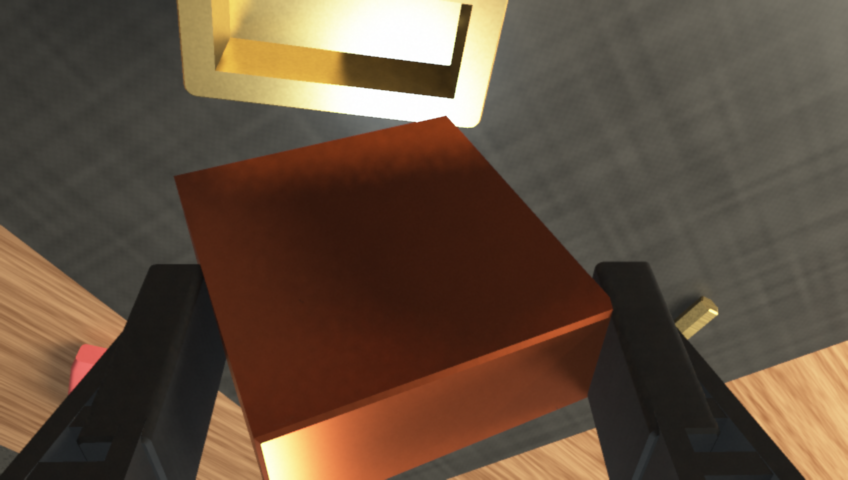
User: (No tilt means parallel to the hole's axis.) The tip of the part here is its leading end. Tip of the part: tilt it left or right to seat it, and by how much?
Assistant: Right by 23°

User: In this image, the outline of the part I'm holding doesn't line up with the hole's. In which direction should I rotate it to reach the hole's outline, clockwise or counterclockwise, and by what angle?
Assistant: Clockwise, 7°.

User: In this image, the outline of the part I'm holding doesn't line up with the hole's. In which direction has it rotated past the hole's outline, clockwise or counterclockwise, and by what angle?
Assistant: Counterclockwise, 7°.

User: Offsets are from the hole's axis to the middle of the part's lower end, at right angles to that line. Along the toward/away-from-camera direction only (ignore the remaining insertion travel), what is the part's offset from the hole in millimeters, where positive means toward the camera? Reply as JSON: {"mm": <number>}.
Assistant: {"mm": -16.5}

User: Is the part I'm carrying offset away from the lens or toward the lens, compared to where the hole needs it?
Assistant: It's offset away from the lens.
